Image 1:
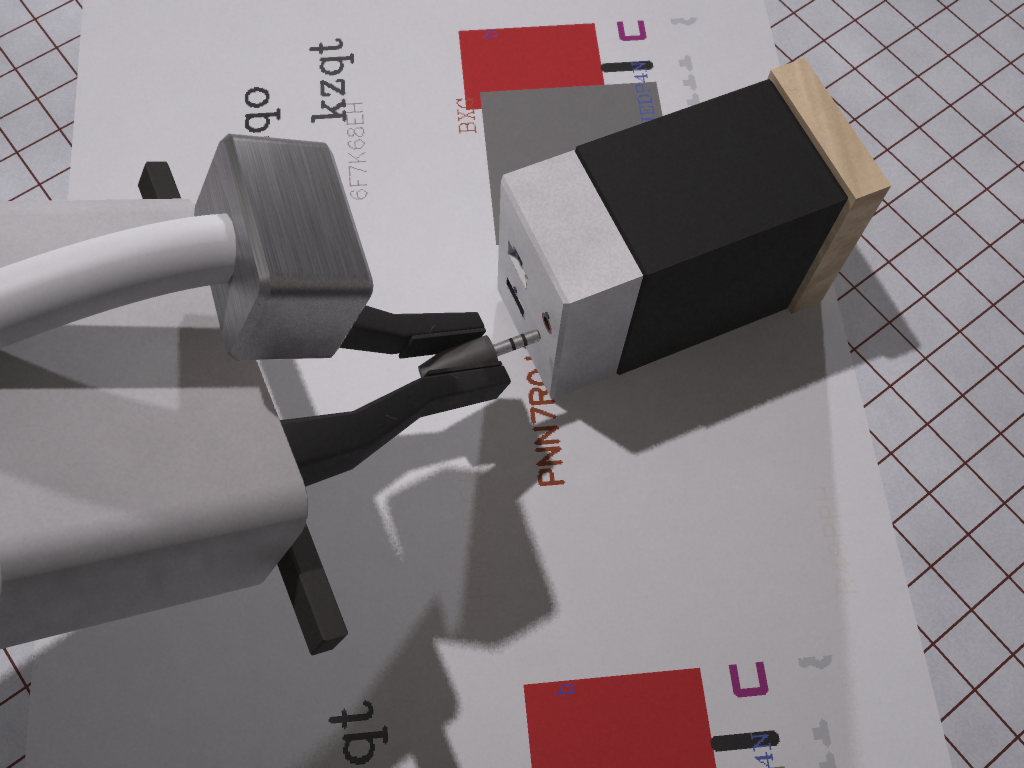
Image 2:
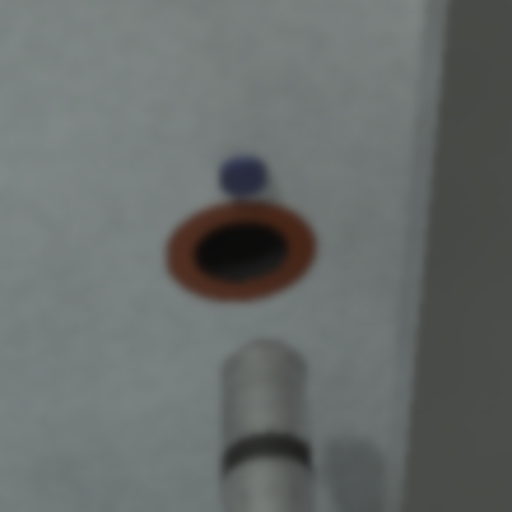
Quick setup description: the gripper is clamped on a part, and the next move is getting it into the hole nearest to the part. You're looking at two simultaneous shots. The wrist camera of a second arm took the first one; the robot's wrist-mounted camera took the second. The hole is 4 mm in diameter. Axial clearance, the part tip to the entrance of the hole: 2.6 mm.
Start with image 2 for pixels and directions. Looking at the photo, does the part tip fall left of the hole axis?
No
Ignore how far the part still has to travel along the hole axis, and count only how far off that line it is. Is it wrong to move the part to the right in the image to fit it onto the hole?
Yes
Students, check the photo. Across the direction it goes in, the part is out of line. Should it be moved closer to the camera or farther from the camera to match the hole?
Closer
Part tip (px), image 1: x=539, y=334
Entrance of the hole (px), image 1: x=546, y=323
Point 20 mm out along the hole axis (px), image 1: x=479, y=348
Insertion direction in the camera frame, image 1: [0.92, -0.36, 0.19]
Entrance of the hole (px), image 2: x=241, y=251
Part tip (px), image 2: x=263, y=358
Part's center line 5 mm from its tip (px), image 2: x=267, y=480
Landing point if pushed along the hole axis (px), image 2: x=260, y=301
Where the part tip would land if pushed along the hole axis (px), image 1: x=547, y=331
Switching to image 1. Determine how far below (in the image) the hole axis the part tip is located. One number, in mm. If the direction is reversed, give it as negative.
2.1
